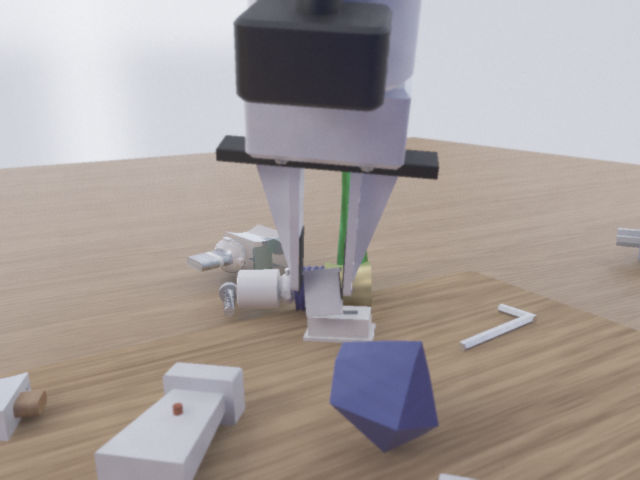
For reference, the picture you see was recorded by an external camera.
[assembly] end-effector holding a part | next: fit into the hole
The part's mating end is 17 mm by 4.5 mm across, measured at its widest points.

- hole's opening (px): [339, 312]
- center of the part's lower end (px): [325, 315]
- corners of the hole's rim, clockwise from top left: [322, 309], [358, 310], [357, 314], [321, 313]
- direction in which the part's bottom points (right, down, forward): [0.09, 1.00, -0.04]
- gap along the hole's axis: 3.3 mm
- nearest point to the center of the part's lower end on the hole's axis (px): [339, 305]
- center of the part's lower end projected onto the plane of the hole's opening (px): [325, 321]

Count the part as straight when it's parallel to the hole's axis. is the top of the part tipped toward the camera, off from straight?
no

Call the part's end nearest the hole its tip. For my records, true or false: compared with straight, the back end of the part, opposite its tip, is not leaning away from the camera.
False

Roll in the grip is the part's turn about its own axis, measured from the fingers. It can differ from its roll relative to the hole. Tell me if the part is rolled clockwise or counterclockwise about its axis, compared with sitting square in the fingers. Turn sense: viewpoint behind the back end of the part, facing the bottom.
clockwise

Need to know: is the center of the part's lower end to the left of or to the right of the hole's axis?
left

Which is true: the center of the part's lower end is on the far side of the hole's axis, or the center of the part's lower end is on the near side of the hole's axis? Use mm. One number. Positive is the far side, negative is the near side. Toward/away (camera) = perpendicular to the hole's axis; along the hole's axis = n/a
-11.5
